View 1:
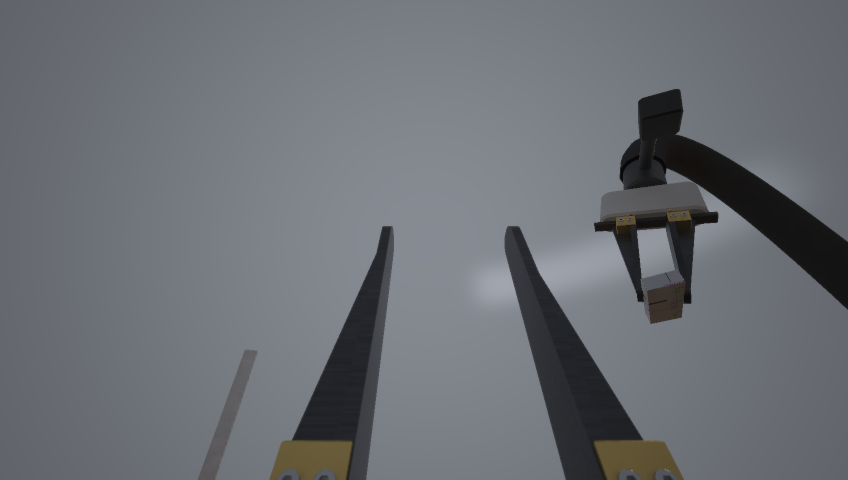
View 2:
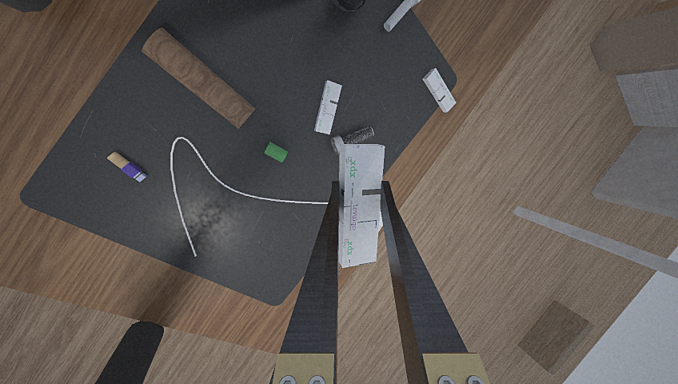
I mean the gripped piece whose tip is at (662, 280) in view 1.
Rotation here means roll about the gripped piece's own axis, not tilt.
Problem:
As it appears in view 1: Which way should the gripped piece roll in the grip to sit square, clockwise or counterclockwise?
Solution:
clockwise

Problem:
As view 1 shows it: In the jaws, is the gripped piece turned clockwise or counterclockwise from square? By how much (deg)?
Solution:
counterclockwise, 18°

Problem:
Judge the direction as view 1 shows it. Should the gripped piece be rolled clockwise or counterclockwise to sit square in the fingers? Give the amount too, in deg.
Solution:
clockwise, 18°
